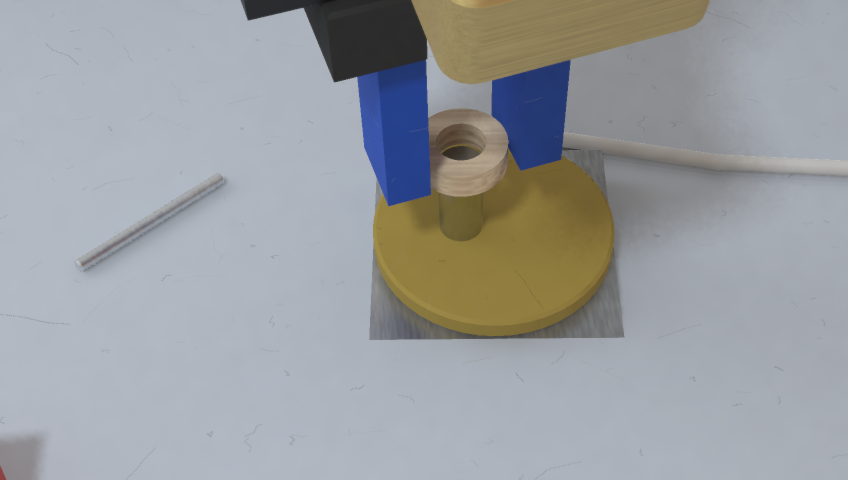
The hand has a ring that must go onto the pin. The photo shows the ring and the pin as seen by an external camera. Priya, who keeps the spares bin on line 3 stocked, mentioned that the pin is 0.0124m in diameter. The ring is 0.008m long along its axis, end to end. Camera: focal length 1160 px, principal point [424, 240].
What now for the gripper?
It's lined up and straight, so guide it straight on.
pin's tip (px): [460, 162]
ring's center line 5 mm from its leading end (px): [461, 149]
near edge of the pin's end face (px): [460, 180]
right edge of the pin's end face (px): [483, 162]
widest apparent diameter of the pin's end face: 46 px
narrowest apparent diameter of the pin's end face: 34 px
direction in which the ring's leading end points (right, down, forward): [0.03, 0.62, 0.78]
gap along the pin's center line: 0.2 mm
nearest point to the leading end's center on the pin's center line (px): [460, 162]
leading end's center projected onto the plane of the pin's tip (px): [461, 162]
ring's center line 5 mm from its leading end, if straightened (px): [461, 149]
